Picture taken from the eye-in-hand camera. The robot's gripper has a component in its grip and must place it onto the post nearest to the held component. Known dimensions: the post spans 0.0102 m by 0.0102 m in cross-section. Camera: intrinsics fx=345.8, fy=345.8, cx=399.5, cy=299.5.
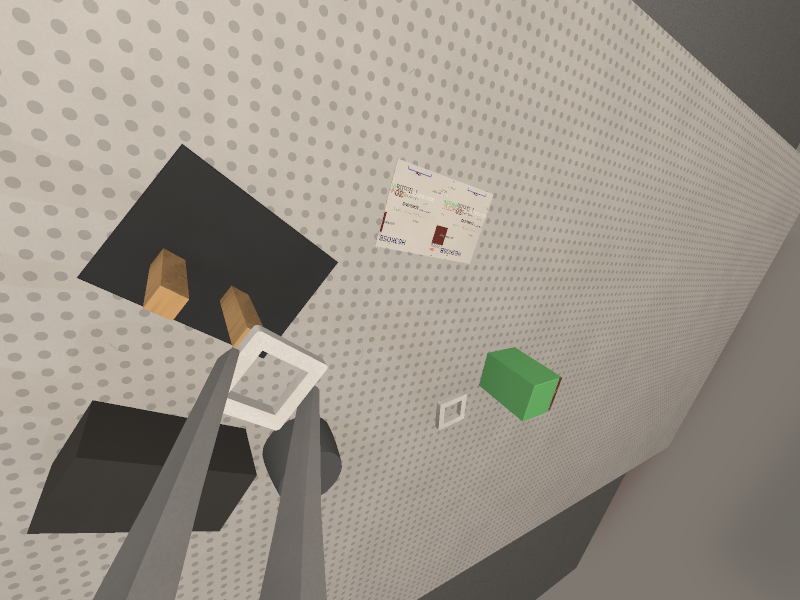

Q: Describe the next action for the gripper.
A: It's lined up and straight, so push it straight on.
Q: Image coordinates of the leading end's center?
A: (266, 375)
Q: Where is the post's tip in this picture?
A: (250, 342)
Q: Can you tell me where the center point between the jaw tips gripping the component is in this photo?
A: (272, 372)
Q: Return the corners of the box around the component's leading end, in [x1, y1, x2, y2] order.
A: [198, 322, 324, 421]
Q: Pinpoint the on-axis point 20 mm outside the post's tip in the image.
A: (259, 366)
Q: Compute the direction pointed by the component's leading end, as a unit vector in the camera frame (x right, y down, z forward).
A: [-0.49, -0.36, 0.80]
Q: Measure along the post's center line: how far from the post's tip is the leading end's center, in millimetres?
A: 27.5 mm
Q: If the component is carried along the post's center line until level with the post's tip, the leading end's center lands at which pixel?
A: (252, 340)
